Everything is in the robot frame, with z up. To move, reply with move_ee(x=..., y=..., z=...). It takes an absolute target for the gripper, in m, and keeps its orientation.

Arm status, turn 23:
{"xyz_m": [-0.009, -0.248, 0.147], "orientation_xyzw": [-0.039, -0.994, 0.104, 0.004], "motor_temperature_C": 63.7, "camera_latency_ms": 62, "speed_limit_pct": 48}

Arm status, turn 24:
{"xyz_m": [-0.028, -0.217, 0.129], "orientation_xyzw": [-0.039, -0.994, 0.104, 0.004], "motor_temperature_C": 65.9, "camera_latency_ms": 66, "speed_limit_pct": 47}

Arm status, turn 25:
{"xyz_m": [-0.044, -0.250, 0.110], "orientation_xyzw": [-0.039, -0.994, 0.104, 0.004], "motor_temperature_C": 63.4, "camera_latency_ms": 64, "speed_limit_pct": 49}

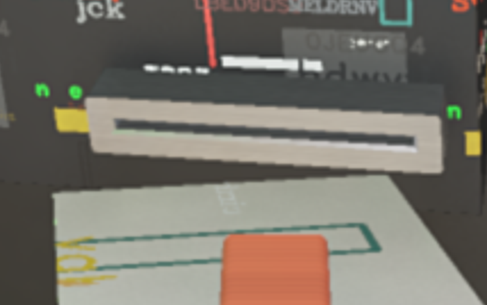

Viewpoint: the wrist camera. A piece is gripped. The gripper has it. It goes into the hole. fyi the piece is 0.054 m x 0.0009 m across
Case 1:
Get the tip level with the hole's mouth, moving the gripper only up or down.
move_ee(x=-0.044, y=-0.250, z=0.085)
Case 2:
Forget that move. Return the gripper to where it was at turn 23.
move_ee(x=-0.009, y=-0.248, z=0.147)
